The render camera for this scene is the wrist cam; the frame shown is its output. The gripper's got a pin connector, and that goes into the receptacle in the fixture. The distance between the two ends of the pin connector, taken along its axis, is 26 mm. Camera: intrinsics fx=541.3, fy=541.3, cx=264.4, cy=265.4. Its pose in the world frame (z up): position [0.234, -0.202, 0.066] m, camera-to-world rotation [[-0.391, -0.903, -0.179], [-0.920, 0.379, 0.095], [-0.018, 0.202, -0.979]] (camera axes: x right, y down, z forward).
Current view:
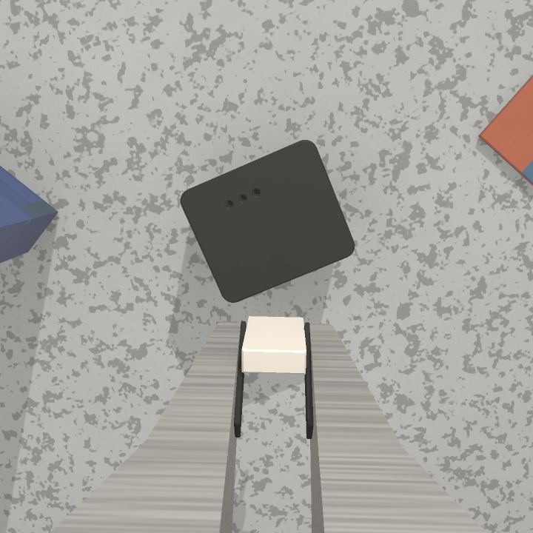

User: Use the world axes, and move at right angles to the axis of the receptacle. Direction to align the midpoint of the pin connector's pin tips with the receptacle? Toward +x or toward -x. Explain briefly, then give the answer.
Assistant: Move to the right ≈ -8.0 mm, along [-0.39, -0.92, 0.00]
Move toward the bottom of the picture ≈ -25.6 mm, along [-0.92, 0.39, 0.00]
x: -8.0 × -0.39 + -25.6 × -0.92 = 26.7 mm
=> +x
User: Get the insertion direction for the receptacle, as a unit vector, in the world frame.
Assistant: [0.00, 0.00, -1.00]
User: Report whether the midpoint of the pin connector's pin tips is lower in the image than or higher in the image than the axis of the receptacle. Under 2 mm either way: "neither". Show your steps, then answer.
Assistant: Leading end at [276, 316], receptacle at [242, 198]
Gap along the axis ≈ 10.1 mm
Pushed straight in, it lands at [276, 303]
Its miss has a component of 105.2 px toward the bottom of the picture
Scale that way ≈ 4.12 px/mm
Offset = 105.2 / 4.12 = 25.5 mm
=> Lower
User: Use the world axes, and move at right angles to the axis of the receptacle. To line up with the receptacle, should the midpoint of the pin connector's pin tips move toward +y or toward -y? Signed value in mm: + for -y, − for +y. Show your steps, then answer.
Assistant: Move to the right ≈ -8.0 mm, along [-0.39, -0.92, 0.00]
Move toward the bottom of the picture ≈ -25.6 mm, along [-0.92, 0.39, 0.00]
y: -8.0 × -0.92 + -25.6 × 0.39 = -2.6 mm
=> 2.6
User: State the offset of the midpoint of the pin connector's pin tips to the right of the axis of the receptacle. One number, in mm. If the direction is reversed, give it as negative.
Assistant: 8.0
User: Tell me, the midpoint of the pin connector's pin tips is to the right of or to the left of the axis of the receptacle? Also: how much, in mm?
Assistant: Right, 8.0 mm
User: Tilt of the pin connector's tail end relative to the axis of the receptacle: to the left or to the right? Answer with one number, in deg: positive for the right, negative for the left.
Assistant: -1
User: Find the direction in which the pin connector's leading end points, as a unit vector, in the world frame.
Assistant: [0.01, -0.03, -1.00]
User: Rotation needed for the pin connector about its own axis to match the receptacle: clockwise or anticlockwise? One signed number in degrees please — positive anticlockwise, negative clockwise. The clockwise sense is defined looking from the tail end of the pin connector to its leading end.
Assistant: 24
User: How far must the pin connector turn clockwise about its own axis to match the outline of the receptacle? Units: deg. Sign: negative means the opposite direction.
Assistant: -24
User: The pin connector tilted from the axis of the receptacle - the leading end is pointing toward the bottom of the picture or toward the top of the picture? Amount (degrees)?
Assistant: Up, 1 degree
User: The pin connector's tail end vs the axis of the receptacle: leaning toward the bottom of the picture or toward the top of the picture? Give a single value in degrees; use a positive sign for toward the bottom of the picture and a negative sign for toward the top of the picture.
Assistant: 1
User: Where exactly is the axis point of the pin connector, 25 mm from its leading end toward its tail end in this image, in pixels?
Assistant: [274, 359]
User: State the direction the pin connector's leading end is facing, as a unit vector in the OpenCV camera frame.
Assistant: [0.04, -0.23, 0.97]
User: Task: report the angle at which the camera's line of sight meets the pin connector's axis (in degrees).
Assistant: 18 degrees
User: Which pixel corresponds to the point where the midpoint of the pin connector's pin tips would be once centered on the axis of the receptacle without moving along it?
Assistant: [240, 202]
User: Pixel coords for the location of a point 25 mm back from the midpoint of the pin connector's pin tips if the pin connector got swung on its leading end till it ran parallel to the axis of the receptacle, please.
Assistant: [276, 356]
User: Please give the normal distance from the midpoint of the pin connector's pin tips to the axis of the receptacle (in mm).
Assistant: 26.8 mm
